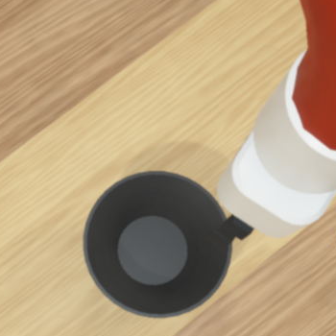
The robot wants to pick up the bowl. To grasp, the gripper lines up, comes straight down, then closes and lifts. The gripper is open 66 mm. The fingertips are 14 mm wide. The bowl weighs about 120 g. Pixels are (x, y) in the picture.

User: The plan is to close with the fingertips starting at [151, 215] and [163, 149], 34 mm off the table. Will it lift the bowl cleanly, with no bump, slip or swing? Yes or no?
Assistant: No
